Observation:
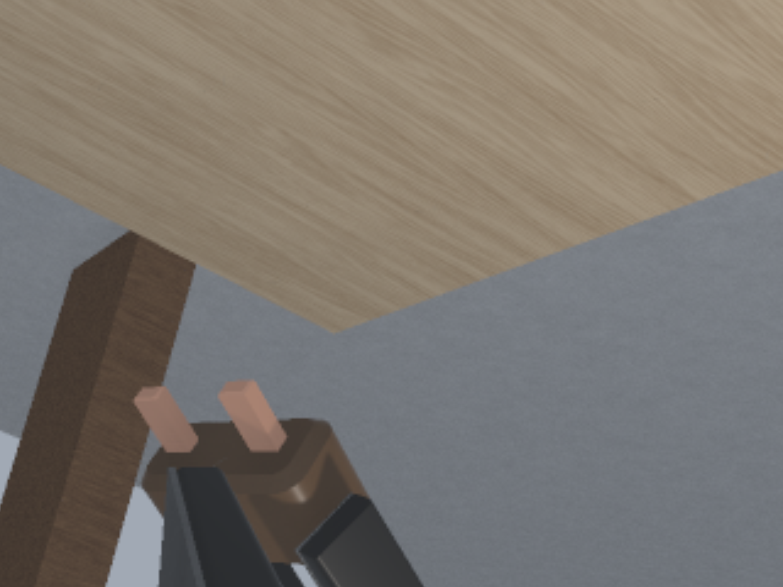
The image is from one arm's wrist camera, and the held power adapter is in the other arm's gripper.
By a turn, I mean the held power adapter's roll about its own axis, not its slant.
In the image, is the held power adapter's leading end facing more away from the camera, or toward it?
toward

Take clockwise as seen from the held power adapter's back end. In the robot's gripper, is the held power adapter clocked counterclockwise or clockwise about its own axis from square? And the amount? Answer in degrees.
19° clockwise
